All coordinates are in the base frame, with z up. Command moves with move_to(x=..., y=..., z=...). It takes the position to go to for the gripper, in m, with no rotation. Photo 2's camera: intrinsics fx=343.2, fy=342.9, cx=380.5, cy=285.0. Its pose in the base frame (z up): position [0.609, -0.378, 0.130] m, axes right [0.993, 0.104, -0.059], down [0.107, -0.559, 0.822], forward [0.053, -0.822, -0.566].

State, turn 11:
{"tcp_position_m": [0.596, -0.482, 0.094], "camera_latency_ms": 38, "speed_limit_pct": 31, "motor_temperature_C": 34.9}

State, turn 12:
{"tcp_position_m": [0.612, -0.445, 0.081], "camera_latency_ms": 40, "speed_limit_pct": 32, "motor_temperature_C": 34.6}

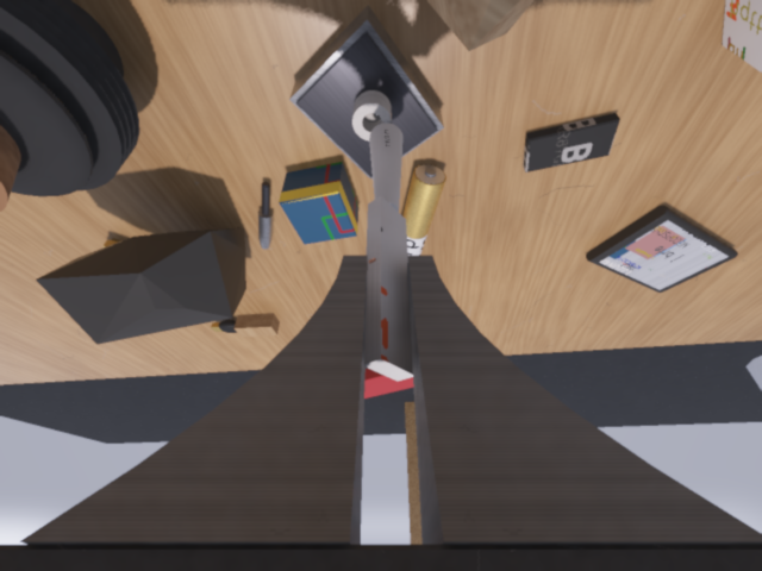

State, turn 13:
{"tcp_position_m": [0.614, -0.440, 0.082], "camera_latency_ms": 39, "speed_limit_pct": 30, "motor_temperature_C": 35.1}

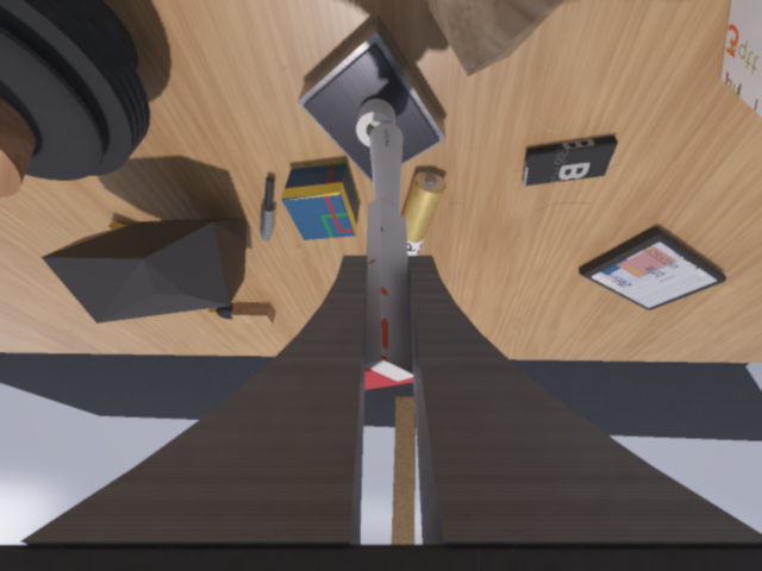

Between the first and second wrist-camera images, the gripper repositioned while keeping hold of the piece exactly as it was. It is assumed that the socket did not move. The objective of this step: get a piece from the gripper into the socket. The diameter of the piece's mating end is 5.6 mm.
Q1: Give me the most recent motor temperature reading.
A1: 35.1 C
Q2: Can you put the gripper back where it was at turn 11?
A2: move_to(x=0.596, y=-0.482, z=0.094)
